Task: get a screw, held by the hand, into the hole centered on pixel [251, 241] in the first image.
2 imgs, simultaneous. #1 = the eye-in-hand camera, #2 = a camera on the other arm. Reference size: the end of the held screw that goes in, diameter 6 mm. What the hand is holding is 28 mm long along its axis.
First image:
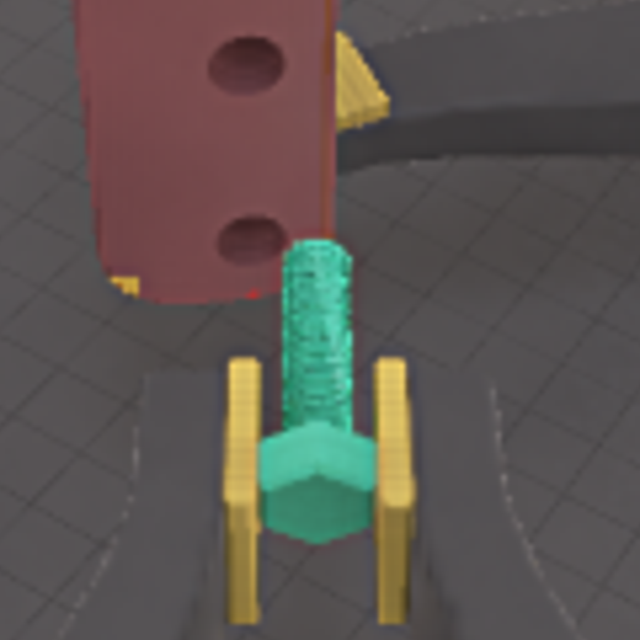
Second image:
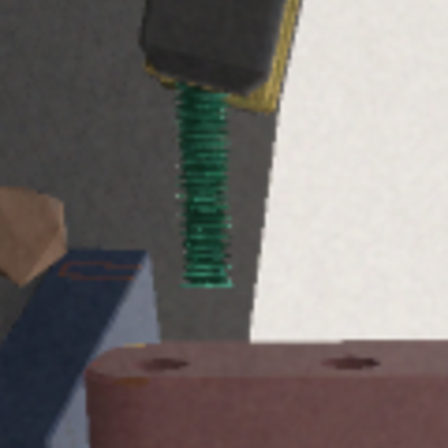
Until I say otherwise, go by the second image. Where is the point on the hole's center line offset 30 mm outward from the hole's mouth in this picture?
[145, 83]
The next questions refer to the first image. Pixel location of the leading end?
[316, 260]
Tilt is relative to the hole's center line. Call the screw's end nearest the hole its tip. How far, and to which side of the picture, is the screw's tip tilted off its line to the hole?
7° to the right
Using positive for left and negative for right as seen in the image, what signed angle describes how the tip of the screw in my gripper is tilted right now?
-7°
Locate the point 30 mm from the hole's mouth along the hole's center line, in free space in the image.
[290, 487]
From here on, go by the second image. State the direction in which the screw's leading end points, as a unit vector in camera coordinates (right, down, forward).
[0.01, 0.98, 0.20]
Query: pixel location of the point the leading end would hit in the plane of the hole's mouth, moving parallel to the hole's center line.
[209, 373]
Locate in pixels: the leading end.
[206, 287]
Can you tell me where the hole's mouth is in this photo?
[158, 364]
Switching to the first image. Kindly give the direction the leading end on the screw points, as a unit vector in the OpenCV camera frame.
[0.03, -0.76, 0.65]
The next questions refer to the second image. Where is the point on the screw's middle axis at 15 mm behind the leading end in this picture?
[202, 141]
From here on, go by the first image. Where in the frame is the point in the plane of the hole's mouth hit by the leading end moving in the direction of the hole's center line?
[303, 189]
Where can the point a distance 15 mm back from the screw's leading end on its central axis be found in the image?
[316, 385]
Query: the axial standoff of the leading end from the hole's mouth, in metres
0.0093
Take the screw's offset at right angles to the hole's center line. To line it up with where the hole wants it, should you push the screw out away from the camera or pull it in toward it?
Push out
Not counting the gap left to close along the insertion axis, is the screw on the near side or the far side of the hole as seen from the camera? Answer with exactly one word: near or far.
near
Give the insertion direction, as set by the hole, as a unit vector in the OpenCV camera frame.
[-0.10, -0.76, 0.65]
